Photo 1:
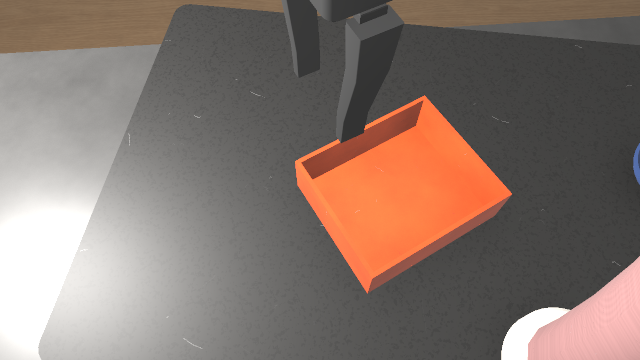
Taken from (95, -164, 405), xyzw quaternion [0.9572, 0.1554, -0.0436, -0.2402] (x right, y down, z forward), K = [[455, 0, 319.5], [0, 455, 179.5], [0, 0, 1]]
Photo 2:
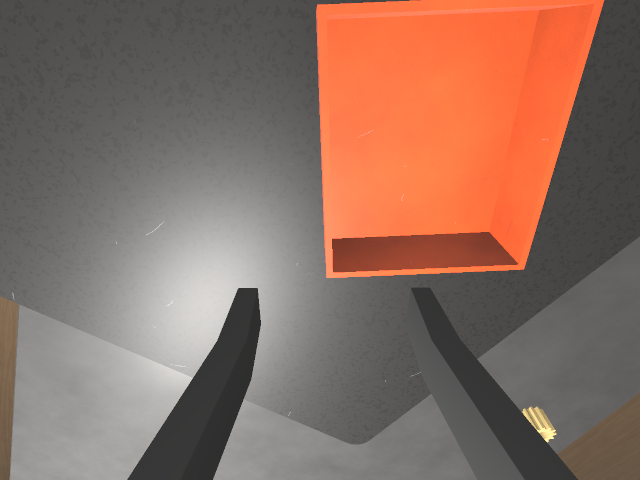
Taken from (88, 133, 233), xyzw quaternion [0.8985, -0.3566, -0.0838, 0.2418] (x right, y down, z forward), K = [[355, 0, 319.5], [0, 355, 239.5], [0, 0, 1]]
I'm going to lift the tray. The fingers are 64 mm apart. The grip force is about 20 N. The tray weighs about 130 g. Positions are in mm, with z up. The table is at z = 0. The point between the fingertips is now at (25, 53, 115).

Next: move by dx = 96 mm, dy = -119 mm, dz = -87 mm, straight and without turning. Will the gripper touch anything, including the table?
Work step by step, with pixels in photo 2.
Path of the gripper's tip: (334, 306) to (548, 245)
Height above the table: 115 mm to 28 mm
After 139 mm, a finger hits the tray at (463, 267).
Answer: Yes
